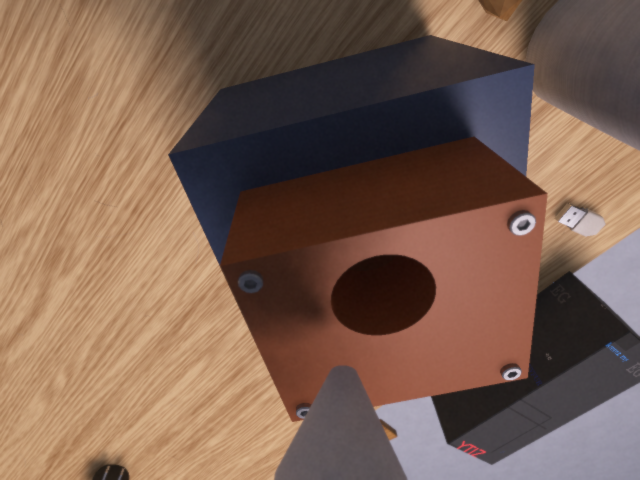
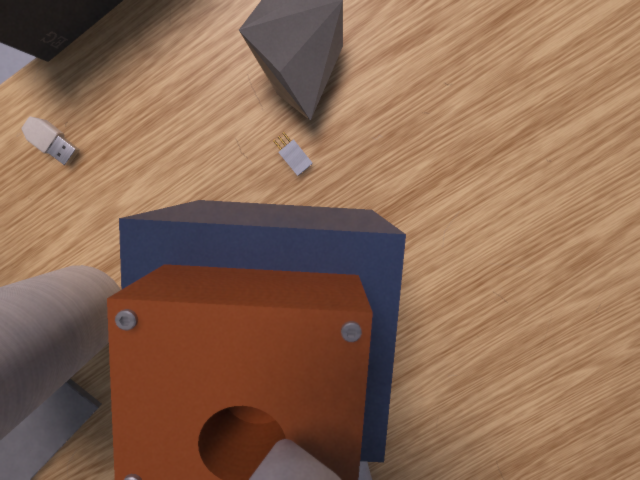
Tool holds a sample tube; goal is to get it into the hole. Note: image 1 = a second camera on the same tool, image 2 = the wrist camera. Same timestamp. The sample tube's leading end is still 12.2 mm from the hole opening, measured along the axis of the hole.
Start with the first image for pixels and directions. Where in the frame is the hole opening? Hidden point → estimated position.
(383, 297)
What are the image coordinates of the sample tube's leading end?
(343, 372)
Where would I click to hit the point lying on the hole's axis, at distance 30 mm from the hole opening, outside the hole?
(416, 410)
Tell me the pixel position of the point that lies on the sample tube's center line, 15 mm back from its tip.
(341, 440)
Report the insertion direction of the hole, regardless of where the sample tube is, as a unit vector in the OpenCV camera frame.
[-0.06, -0.54, 0.84]
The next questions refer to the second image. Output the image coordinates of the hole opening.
(242, 446)
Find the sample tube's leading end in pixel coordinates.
(284, 450)
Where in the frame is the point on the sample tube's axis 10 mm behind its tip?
(287, 477)
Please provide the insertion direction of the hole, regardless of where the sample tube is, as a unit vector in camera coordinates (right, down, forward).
[0.00, -0.17, 0.98]
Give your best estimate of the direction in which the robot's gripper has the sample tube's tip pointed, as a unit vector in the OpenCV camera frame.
[-0.16, -0.08, 0.98]
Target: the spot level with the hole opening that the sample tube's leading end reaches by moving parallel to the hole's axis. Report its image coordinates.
(288, 420)
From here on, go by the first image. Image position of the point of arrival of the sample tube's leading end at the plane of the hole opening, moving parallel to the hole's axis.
(338, 333)
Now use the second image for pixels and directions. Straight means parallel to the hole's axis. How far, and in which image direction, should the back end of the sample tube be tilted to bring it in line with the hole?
7.6° to the left
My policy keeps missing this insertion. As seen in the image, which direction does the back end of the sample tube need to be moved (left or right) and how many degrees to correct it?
Left, 7.6 degrees
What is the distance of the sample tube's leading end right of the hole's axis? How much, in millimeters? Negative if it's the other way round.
11
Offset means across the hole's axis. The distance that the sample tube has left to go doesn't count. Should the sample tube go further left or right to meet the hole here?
left
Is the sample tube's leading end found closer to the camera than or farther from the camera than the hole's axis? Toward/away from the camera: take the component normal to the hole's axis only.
closer
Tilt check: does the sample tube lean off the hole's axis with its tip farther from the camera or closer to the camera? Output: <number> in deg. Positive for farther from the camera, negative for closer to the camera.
7.3
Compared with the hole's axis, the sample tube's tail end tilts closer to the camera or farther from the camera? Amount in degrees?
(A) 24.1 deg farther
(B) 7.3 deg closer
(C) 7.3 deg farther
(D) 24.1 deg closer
B
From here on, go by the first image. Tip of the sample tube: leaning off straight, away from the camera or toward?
Toward
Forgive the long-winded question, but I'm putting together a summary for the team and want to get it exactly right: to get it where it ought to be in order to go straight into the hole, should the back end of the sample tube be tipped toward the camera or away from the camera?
Toward
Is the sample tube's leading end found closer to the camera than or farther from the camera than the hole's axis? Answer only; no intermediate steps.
farther
